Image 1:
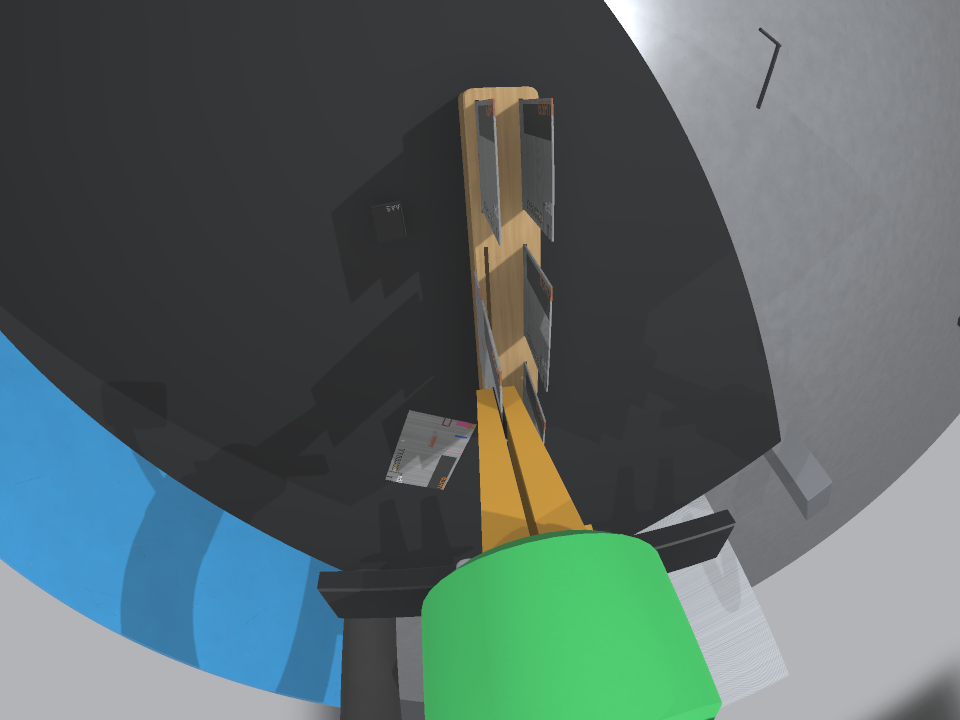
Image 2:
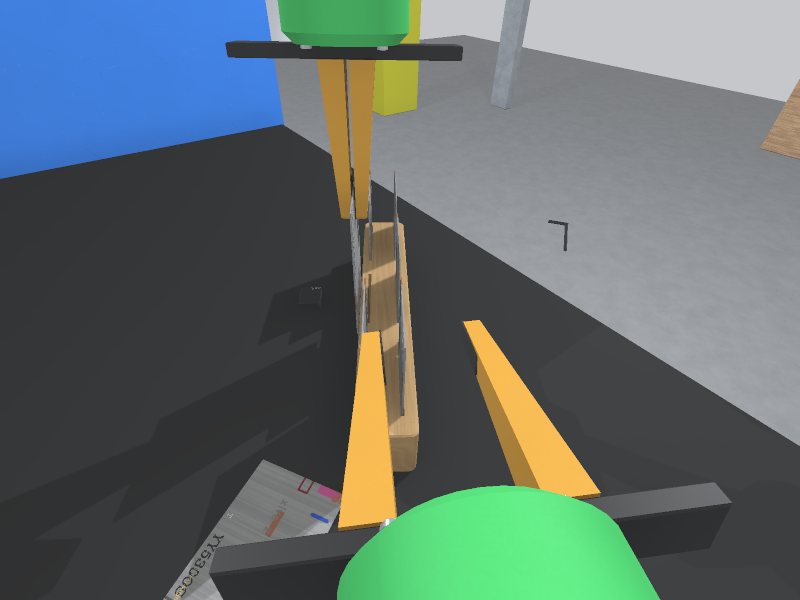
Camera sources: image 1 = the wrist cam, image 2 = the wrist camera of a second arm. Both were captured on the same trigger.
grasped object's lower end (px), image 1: (477, 317)
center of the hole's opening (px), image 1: (488, 295)
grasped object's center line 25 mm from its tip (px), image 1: (483, 341)
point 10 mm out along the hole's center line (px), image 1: (490, 304)
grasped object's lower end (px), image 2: (359, 306)
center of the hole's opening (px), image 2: (369, 296)
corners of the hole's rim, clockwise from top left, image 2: (368, 274), (371, 274), (369, 322), (366, 322)
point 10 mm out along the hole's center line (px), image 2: (368, 285)
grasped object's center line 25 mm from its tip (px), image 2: (357, 277)
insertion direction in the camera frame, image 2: [-0.02, 0.76, 0.65]
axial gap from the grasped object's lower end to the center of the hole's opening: 1.1 mm
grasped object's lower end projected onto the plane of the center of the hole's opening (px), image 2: (359, 307)
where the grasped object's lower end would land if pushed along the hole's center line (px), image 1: (477, 316)
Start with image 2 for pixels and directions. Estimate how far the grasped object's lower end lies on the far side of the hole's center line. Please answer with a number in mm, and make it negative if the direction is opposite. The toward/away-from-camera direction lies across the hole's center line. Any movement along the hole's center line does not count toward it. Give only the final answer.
-11.4
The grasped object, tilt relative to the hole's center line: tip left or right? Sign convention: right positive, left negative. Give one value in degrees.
0
